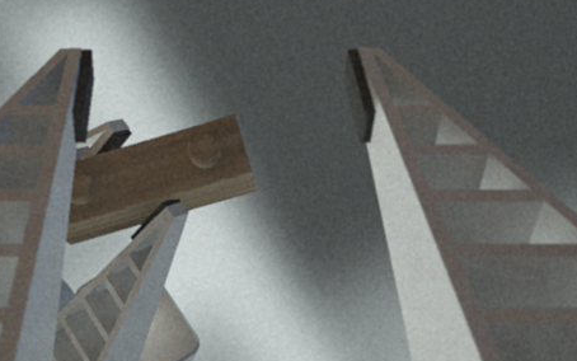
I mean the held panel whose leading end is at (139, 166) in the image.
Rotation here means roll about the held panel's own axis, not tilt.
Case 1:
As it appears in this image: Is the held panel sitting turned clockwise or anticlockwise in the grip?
clockwise
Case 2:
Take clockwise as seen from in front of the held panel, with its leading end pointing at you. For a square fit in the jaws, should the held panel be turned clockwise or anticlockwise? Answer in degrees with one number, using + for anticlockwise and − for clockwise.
20
